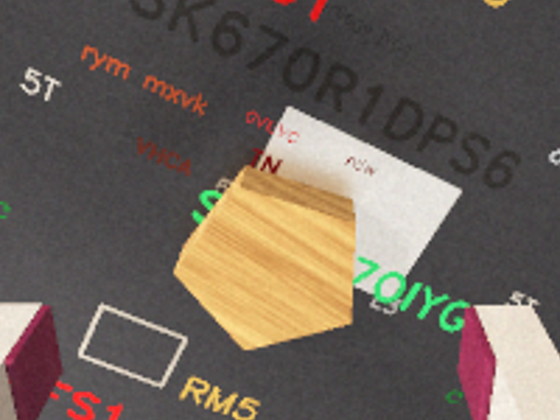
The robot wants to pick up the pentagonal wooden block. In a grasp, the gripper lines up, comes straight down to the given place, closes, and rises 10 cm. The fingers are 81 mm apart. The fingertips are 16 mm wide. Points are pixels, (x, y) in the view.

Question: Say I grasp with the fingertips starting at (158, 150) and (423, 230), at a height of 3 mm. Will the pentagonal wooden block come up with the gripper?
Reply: Yes.
